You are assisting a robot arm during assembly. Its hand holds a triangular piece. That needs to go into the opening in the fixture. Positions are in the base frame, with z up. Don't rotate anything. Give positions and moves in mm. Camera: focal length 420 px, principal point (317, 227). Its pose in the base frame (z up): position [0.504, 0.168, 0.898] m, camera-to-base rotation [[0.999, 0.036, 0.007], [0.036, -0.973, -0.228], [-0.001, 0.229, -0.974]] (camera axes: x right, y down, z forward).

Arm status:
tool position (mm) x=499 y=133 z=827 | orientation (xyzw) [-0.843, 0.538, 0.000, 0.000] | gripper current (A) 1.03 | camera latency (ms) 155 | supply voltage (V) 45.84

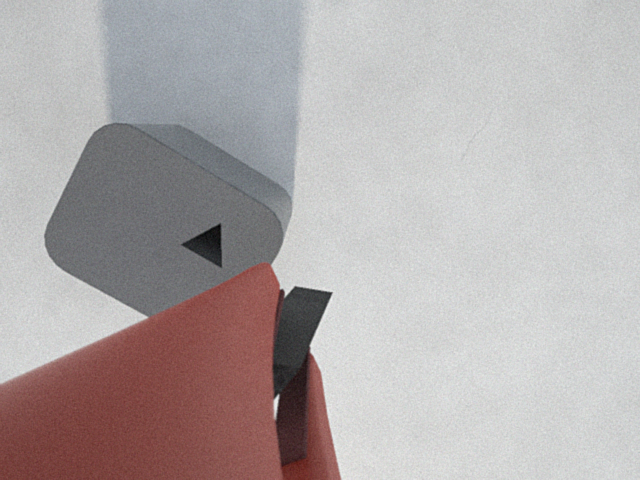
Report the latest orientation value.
[-0.843, 0.538, 0.000, 0.000]
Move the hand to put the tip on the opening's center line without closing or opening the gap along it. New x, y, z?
x=474 y=145 z=827
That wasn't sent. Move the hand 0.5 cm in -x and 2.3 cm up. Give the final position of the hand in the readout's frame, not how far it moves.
x=494 y=133 z=850
